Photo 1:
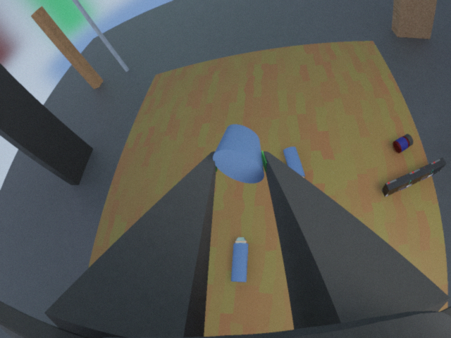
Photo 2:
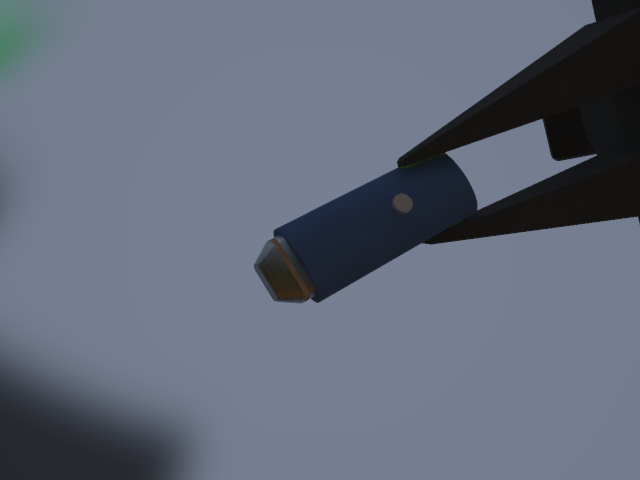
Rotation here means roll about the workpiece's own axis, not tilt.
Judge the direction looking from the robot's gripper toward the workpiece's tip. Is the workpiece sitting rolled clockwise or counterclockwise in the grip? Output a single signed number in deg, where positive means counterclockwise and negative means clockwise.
-25.5

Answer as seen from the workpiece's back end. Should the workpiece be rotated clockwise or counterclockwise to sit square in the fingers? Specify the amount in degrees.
counterclockwise, 25.5°

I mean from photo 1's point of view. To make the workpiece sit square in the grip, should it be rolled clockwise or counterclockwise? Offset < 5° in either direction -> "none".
counterclockwise
